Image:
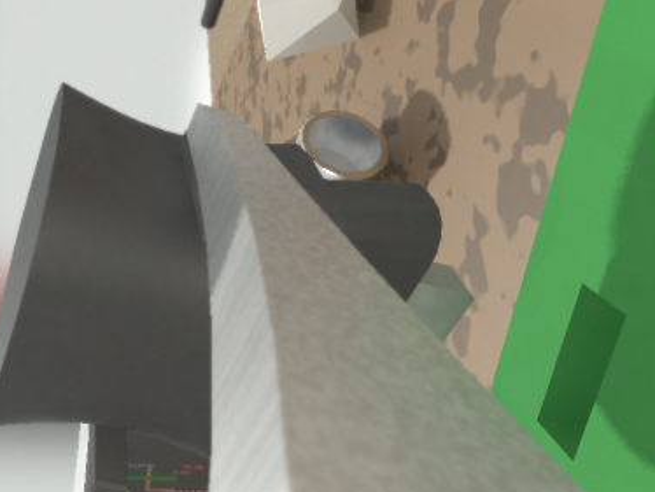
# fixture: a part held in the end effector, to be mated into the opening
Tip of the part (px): (426, 337)
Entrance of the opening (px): (577, 372)
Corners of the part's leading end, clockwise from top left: (453, 270), (475, 298), (399, 401), (384, 370)
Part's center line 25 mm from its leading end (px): (264, 300)
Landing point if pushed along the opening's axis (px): (539, 339)

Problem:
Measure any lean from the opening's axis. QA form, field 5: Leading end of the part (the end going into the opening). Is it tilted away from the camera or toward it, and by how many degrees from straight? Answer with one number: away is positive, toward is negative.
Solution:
10°

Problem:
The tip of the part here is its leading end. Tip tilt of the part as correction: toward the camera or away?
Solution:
As correction, the tip should be tilted 10° toward the camera.

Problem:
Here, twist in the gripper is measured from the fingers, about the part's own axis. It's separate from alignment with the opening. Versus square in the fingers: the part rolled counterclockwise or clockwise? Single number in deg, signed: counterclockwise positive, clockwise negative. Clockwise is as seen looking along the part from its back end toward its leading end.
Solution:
0

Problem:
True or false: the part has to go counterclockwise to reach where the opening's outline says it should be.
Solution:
True.

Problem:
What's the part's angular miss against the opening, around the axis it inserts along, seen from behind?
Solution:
9 degrees clockwise

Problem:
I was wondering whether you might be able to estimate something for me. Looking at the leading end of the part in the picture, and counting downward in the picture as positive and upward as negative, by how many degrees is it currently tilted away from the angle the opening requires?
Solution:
+10°

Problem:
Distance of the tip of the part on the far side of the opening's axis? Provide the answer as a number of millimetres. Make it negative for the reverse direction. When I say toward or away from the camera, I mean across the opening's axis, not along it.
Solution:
+6.4
